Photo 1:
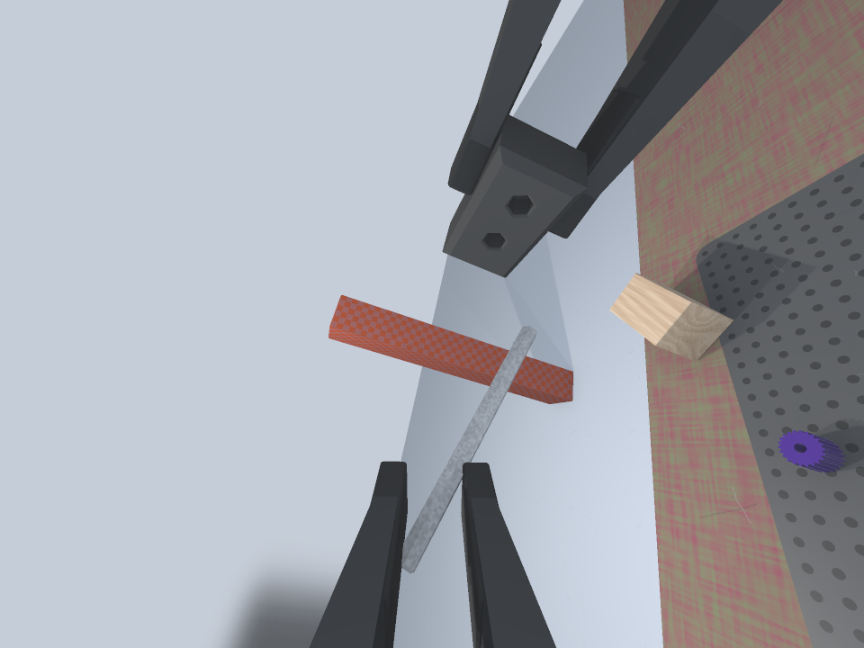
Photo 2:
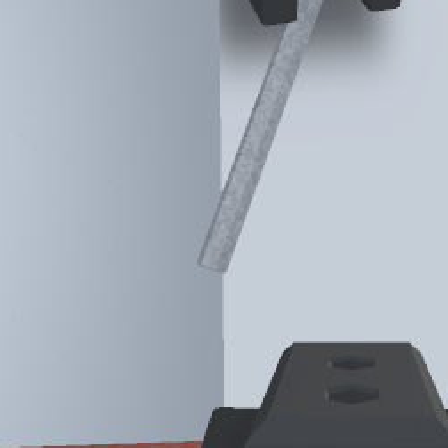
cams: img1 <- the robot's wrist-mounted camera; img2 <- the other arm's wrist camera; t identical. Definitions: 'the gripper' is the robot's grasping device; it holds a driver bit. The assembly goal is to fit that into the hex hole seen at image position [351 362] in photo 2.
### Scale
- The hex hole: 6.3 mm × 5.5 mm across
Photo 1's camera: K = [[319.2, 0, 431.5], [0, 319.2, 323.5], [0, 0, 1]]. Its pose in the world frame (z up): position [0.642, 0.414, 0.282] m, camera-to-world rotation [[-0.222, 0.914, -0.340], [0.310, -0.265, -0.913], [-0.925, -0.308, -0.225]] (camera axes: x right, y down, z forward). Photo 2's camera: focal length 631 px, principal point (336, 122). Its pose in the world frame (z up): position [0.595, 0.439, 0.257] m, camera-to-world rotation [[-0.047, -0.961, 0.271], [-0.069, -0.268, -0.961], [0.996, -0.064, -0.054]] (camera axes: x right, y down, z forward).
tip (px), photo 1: (529, 330)
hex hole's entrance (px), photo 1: (494, 241)
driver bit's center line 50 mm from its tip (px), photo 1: (453, 473)
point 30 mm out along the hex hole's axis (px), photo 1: (479, 332)
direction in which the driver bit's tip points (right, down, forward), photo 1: [0.53, -0.73, 0.44]
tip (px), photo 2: (211, 268)
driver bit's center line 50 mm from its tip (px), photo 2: (303, 11)
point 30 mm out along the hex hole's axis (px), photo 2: (350, 150)
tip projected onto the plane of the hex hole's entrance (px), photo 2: (209, 331)
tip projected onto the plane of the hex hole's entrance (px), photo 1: (531, 304)
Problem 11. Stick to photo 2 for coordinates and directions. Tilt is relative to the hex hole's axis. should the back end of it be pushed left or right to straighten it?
left
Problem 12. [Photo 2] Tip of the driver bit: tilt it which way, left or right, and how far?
19° to the right
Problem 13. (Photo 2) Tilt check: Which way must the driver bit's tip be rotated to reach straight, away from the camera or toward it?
The tip must be rotated 4° away from the camera.
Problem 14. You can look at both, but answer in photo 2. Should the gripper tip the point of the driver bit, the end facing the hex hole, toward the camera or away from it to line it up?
Away from it
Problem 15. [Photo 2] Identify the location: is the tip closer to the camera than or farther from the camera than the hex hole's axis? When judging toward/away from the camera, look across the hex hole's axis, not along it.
farther
